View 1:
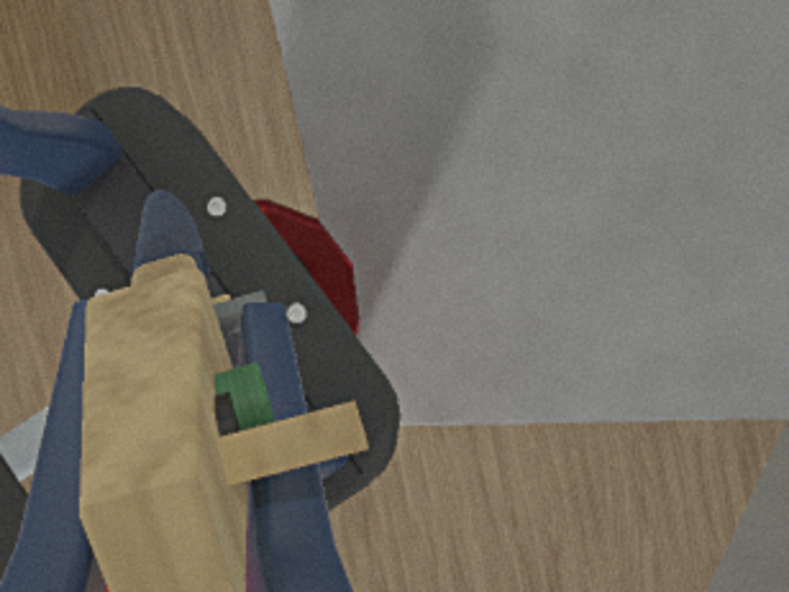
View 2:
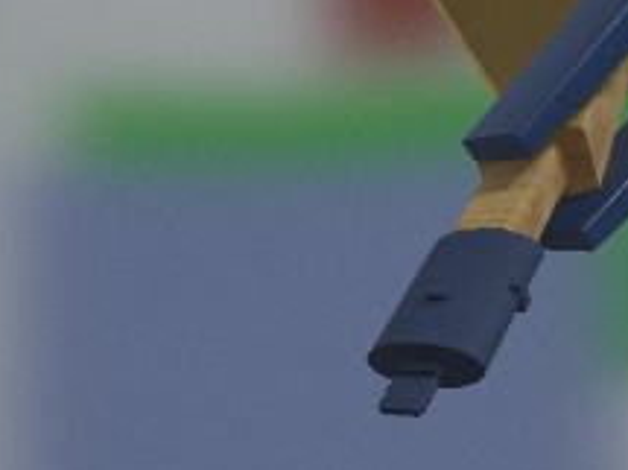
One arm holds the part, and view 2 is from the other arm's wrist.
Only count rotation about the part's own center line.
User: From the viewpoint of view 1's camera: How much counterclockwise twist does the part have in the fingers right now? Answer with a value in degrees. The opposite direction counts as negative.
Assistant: 18
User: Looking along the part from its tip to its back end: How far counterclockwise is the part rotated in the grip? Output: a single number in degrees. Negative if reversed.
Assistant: -18
